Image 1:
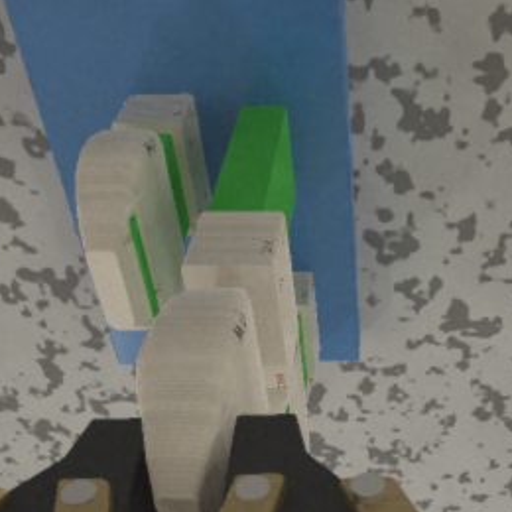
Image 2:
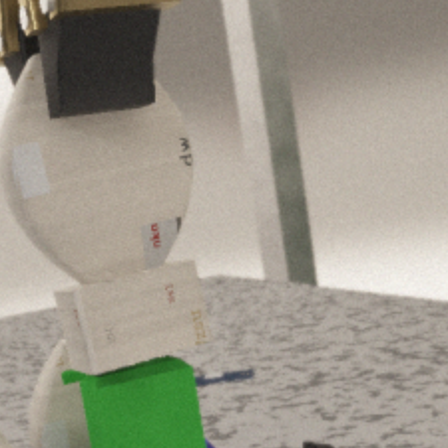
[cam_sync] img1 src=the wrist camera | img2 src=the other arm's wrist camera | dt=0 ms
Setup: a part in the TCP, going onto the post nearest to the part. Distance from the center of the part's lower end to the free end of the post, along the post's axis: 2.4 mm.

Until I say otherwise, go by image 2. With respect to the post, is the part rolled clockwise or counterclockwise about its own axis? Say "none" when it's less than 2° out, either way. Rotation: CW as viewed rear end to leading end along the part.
none
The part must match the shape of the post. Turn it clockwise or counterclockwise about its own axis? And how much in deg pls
0°
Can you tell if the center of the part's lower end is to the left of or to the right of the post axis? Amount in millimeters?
2.1 mm right
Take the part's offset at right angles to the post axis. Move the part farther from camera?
Yes
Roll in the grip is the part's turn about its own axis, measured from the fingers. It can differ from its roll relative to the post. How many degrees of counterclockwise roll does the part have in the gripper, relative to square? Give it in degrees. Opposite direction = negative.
0
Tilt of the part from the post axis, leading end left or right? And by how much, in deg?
3° right
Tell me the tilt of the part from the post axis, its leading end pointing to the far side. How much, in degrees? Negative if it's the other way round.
-1
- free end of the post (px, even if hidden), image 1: (241, 274)
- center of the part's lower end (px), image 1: (252, 275)
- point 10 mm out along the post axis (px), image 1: (234, 301)
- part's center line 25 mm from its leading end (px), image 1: (233, 353)
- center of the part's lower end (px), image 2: (141, 355)
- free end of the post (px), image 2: (134, 365)
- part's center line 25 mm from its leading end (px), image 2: (115, 246)
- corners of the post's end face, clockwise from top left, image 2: (88, 373), (167, 355), (179, 358), (98, 377)
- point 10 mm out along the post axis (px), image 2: (126, 322)
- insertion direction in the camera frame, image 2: [0.17, 0.97, 0.15]
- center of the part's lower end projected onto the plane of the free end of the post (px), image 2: (143, 366)
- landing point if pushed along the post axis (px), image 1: (253, 269)
